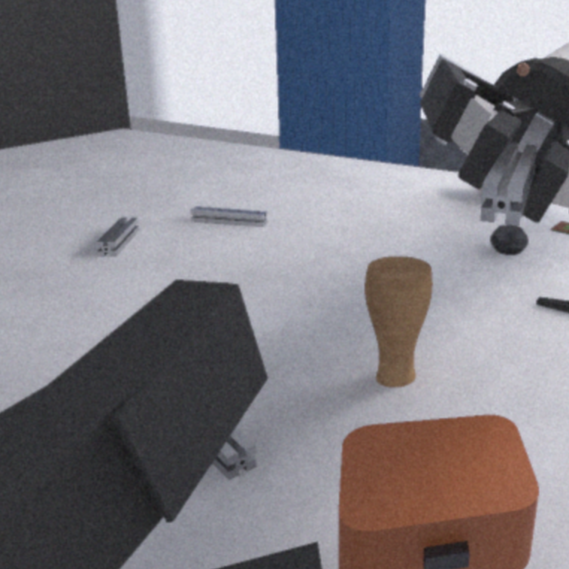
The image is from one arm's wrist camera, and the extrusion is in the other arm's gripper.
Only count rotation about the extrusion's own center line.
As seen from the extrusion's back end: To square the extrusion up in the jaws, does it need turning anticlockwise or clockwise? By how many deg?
24 degrees anticlockwise
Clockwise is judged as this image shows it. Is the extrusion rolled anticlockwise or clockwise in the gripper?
Anticlockwise
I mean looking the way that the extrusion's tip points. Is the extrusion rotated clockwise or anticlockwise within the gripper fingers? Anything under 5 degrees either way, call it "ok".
Clockwise
